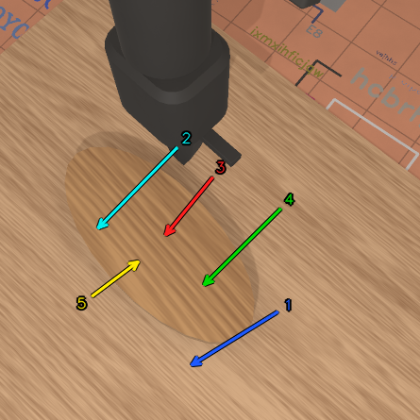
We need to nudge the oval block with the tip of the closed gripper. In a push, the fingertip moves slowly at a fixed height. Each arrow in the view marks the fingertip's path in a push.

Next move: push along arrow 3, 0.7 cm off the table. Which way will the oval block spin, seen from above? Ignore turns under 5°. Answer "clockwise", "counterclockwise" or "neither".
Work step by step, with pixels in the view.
The push goes from [212, 177] to [166, 234].
In the view, it goes mostly down.
The center of mass is at [157, 242].
The push's line passes through the center of mass.
Pushing down, through the center of mass, slides it with almost no turn.
Answer: neither
